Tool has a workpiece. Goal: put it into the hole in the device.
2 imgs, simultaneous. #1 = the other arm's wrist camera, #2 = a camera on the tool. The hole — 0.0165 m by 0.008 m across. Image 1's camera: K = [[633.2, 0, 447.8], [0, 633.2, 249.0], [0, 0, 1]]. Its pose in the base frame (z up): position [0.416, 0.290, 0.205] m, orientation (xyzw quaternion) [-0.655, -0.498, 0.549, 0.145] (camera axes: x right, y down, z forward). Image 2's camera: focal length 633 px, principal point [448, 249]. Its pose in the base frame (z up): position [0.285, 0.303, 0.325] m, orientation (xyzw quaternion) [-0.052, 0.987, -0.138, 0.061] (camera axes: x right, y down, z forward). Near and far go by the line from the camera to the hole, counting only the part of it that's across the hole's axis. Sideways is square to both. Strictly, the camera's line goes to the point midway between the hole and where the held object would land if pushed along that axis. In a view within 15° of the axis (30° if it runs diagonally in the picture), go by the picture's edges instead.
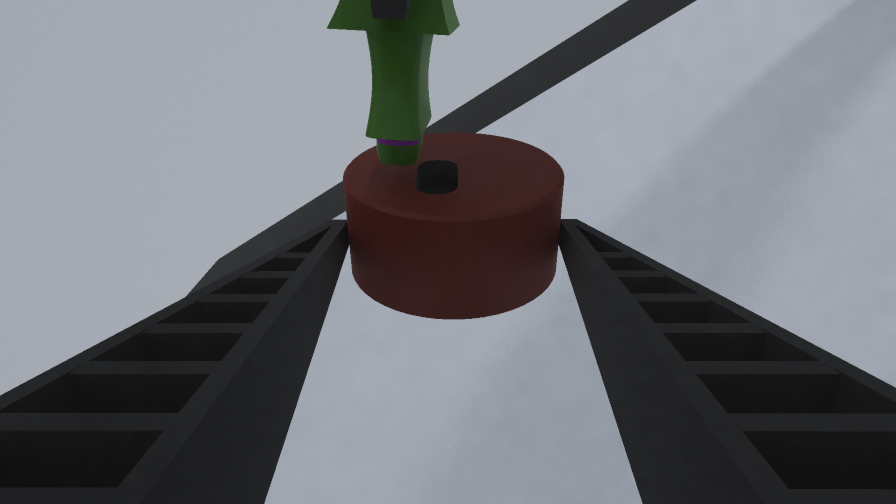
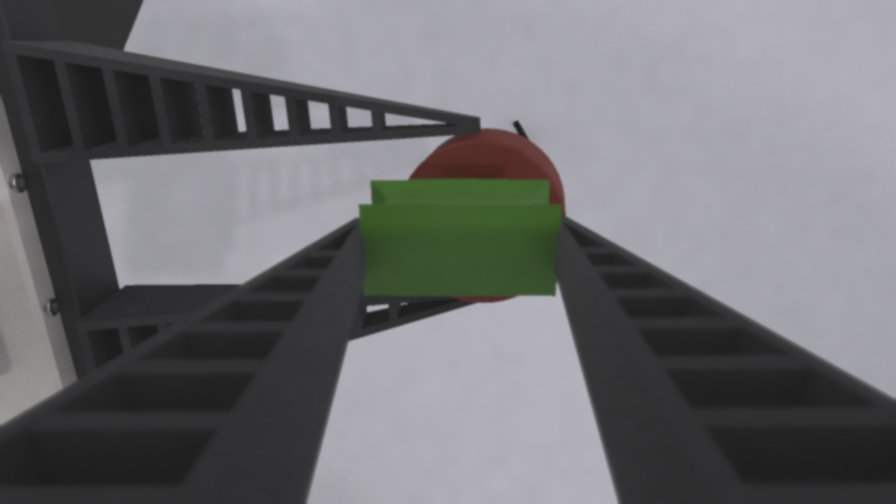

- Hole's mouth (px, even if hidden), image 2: [463, 214]
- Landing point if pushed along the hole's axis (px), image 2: [461, 187]
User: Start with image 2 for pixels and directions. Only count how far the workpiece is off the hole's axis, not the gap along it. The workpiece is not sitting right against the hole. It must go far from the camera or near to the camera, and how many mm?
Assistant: Far from the camera, by 6 mm.
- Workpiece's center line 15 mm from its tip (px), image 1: [402, 74]
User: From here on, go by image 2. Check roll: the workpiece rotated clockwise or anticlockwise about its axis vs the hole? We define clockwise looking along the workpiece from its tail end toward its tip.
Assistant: Clockwise
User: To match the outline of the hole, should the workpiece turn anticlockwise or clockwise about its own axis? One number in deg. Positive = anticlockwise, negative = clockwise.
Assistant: 3.1
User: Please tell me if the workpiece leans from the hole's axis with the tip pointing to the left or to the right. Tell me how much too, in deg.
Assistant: 8.4° left
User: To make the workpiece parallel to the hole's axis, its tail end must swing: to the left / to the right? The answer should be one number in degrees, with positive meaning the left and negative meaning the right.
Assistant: 8.4
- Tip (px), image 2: [459, 191]
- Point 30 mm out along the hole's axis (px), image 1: [434, 12]
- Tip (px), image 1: [400, 156]
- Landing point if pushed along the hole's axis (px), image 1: [401, 176]
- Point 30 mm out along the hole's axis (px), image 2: [444, 251]
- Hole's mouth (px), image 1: [437, 176]
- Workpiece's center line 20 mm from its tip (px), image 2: [459, 217]
